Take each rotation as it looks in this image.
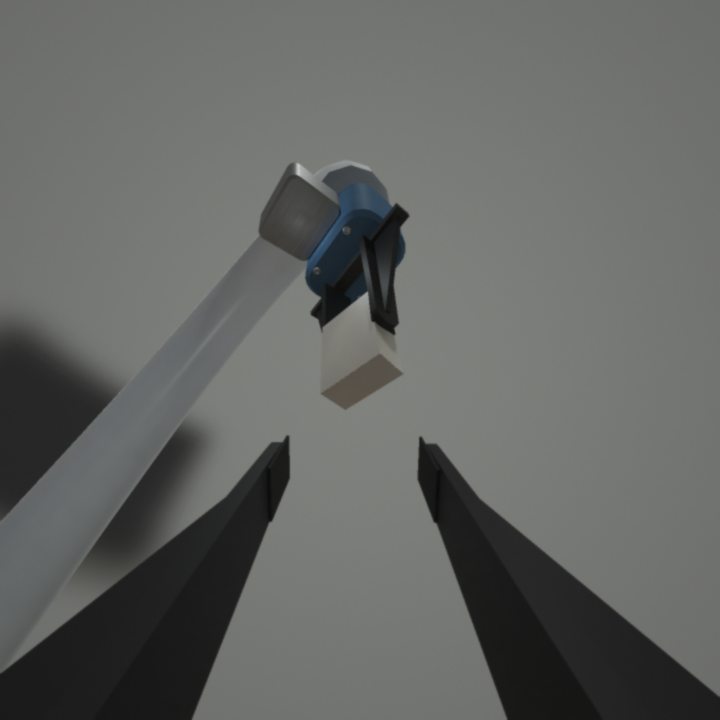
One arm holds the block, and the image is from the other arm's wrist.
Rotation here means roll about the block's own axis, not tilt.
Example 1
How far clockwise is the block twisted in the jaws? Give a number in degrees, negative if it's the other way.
11
